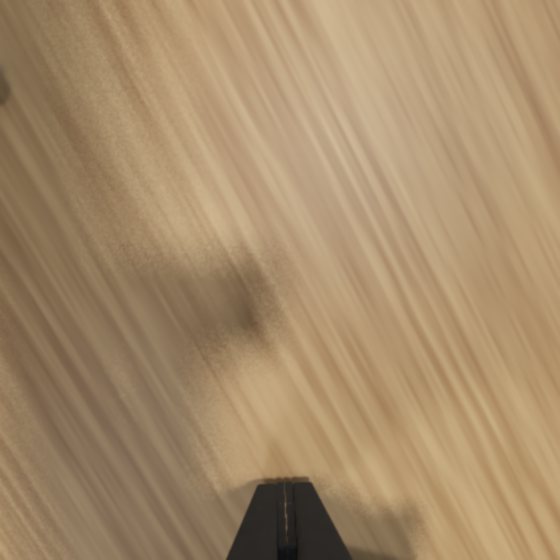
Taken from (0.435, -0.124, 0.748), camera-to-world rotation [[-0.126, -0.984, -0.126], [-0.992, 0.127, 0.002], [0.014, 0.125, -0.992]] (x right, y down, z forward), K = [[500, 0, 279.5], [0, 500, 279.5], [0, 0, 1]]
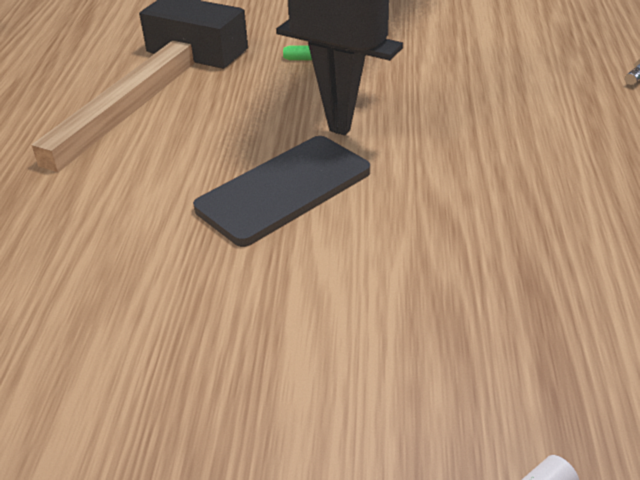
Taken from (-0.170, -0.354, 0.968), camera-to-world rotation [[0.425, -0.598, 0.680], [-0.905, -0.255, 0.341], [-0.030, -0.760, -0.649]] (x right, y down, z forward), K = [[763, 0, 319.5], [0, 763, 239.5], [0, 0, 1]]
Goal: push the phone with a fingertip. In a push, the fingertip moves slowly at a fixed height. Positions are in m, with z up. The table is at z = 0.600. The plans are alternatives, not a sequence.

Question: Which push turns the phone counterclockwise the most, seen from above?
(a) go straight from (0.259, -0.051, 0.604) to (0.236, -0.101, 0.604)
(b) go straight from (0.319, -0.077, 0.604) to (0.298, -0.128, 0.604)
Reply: (a)

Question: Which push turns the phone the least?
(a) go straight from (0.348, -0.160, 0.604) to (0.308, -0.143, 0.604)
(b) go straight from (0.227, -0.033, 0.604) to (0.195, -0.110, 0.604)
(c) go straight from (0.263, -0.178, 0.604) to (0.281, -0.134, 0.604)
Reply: (a)

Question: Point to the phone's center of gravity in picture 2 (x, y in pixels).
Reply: (284, 186)

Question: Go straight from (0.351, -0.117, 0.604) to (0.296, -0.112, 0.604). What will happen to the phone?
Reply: It slides along with almost no turn.

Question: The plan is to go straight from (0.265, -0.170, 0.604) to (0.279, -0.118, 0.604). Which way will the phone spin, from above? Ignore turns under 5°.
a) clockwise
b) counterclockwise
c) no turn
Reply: b

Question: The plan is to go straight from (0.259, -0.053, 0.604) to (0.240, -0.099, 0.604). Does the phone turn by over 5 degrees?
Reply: Yes.

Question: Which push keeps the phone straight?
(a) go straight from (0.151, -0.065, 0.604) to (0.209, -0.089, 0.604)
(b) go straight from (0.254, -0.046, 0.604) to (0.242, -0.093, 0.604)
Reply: (a)

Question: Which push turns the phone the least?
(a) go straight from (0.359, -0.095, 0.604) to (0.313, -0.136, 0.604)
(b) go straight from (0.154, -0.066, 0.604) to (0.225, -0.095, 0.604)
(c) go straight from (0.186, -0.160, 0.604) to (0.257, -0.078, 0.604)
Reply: (b)

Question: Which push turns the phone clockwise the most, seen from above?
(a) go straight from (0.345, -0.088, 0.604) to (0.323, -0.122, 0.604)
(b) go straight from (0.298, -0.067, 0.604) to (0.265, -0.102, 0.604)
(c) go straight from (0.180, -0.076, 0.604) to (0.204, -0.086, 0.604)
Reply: (a)
